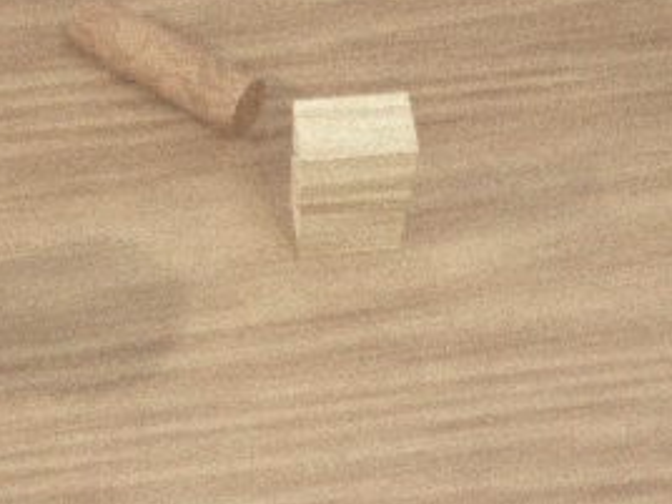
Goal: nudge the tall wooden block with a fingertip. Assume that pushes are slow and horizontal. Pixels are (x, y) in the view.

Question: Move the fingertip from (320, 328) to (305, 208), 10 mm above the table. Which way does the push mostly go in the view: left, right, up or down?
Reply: up

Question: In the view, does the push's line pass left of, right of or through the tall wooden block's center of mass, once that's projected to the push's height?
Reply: Left of it

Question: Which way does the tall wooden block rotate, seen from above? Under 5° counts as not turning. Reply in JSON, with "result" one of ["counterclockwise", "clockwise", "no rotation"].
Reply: {"result": "clockwise"}
